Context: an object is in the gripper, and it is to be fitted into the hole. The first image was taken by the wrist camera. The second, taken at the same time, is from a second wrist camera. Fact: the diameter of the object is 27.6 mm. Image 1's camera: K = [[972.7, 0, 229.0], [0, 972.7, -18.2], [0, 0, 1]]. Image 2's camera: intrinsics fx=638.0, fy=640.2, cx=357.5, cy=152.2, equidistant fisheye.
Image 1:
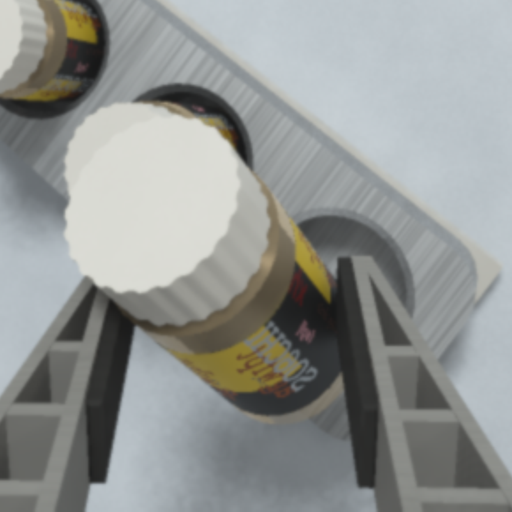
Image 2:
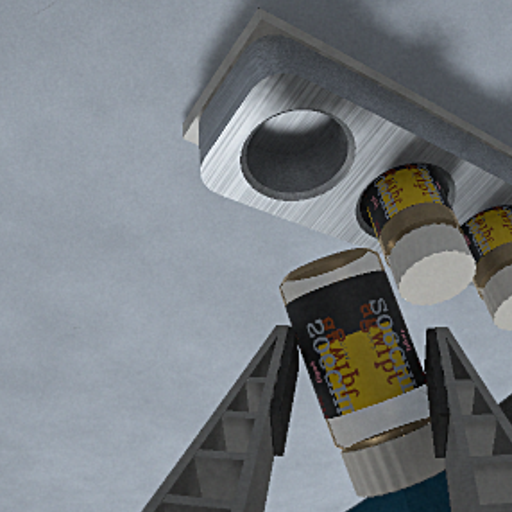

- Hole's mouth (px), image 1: [331, 291]
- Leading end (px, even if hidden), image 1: [288, 345]
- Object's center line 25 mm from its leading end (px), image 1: [239, 293]
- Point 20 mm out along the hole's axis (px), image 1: [315, 307]
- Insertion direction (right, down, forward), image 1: [0.26, 0.14, 0.95]
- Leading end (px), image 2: [326, 264]
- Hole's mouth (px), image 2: [298, 157]
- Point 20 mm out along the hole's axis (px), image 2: [309, 199]
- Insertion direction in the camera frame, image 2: [-0.23, -0.61, 0.76]
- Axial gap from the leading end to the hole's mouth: 48 mm
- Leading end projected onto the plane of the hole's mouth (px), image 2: [297, 152]
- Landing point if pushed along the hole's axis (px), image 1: [331, 300]
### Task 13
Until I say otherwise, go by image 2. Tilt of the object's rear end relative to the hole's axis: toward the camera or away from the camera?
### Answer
Away
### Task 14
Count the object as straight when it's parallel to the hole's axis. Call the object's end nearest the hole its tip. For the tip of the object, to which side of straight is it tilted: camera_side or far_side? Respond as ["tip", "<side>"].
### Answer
["tip", "camera_side"]
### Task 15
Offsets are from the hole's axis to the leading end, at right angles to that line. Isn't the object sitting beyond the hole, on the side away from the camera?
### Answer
No
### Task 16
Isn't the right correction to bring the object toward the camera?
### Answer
No
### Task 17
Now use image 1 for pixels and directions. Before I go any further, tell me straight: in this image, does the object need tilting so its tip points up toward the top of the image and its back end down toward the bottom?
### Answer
Yes
